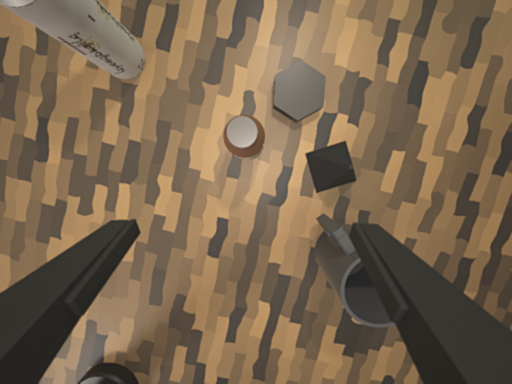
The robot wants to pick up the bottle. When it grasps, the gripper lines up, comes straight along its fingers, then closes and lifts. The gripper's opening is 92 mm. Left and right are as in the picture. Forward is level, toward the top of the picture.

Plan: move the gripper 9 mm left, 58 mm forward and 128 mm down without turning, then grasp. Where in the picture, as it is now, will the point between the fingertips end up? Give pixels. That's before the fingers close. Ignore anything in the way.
[243, 134]

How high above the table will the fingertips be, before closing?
73 mm

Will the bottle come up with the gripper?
Yes.
